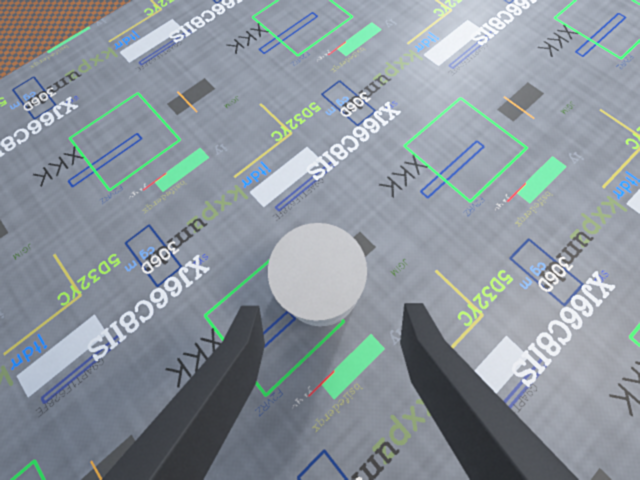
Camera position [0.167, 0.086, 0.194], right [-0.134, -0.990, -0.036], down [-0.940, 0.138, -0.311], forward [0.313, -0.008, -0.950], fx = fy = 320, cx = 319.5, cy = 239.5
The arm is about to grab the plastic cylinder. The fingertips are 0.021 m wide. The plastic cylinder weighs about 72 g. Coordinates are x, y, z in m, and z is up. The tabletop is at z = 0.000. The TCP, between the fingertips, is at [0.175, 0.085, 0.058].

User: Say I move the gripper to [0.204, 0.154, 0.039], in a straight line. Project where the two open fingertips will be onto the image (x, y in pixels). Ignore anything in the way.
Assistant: [127, 287] and [241, 285]

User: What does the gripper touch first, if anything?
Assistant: The plastic cylinder

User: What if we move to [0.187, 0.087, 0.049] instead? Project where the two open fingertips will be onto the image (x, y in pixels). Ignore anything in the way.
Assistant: [260, 300] and [387, 298]

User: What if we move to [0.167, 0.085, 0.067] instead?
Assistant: [259, 347] and [411, 345]

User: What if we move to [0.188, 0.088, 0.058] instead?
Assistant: [252, 295] and [387, 292]
